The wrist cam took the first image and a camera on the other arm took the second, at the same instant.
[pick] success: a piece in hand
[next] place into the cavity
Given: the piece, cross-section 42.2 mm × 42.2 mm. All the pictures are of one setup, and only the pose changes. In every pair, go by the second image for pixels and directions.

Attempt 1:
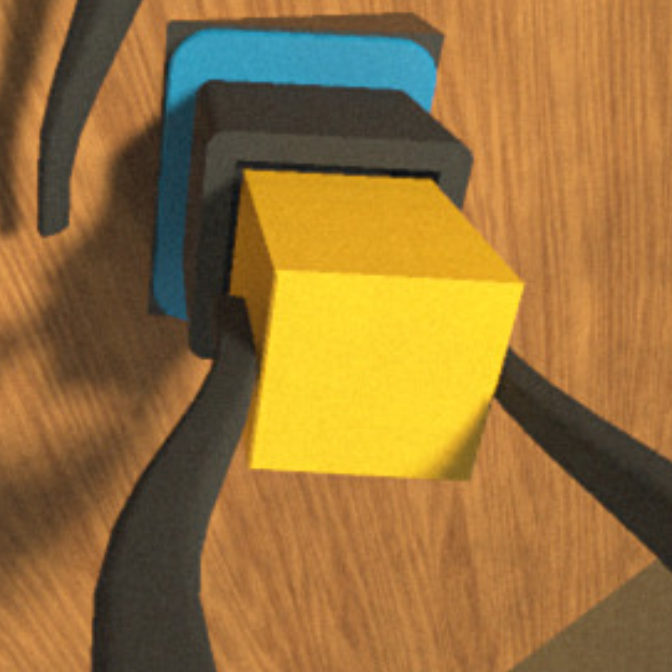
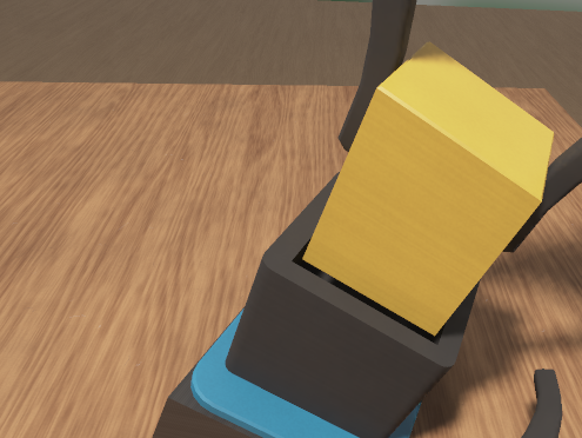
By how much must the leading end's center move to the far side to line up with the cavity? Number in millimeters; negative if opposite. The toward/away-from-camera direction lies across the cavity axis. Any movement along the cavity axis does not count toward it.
0.0
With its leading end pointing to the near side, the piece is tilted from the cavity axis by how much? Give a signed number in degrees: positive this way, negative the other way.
0
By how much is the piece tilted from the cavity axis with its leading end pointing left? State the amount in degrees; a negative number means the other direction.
0
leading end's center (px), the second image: (392, 260)
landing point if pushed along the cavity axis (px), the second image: (392, 260)

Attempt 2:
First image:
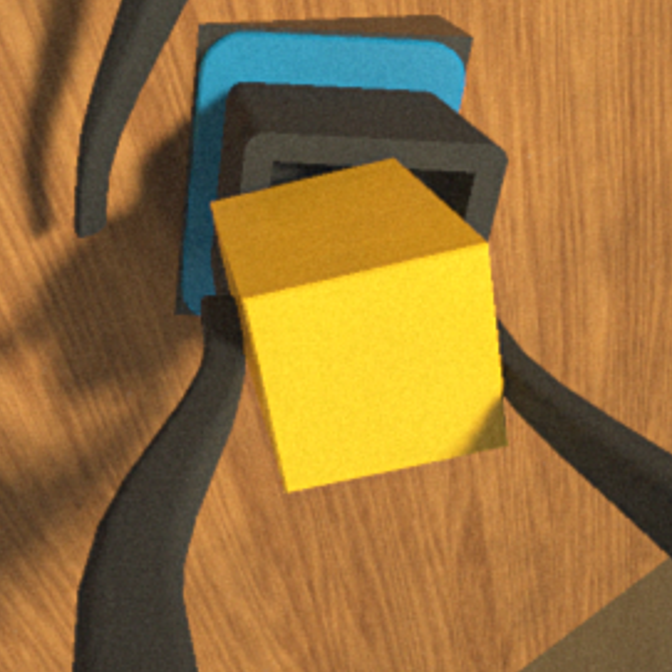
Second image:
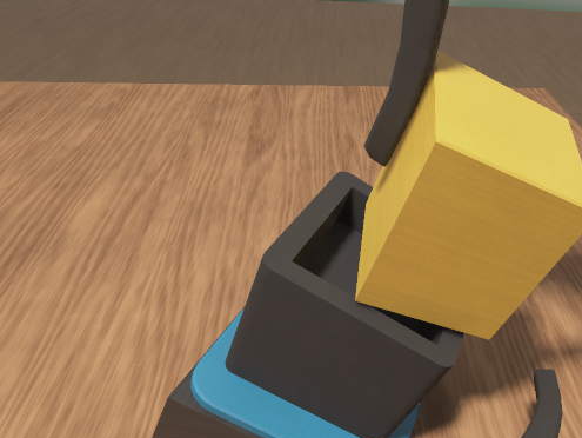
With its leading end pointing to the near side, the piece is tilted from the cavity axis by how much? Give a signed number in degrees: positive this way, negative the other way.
-3
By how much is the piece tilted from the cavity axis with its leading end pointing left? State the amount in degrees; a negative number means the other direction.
-2
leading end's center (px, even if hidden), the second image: (425, 271)
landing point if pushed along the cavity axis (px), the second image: (421, 277)

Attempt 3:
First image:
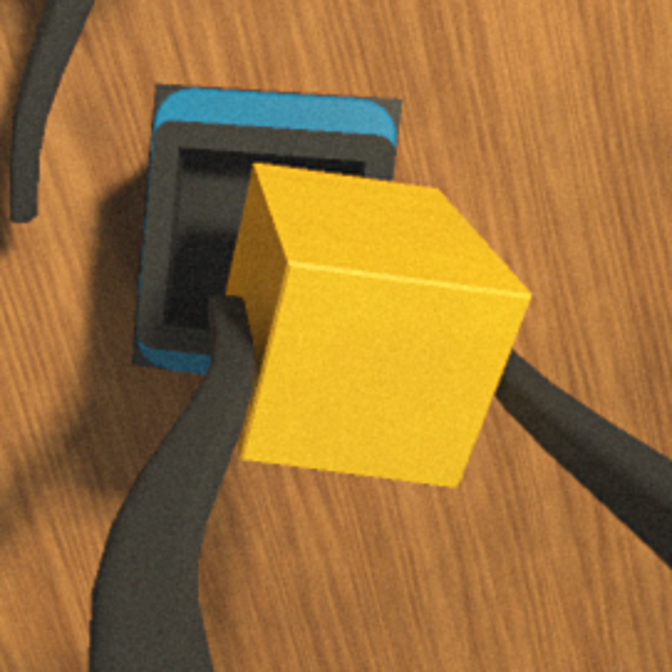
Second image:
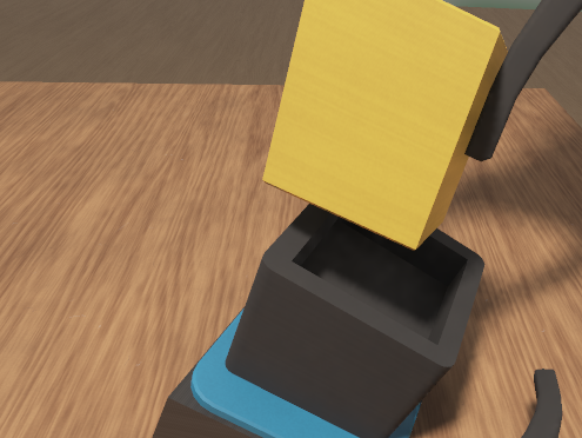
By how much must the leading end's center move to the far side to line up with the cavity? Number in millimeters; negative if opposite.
-1.3
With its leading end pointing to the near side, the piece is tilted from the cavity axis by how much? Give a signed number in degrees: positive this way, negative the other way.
+19
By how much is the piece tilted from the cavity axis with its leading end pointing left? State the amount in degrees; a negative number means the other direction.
-9
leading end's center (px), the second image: (364, 205)
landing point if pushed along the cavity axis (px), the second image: (350, 233)
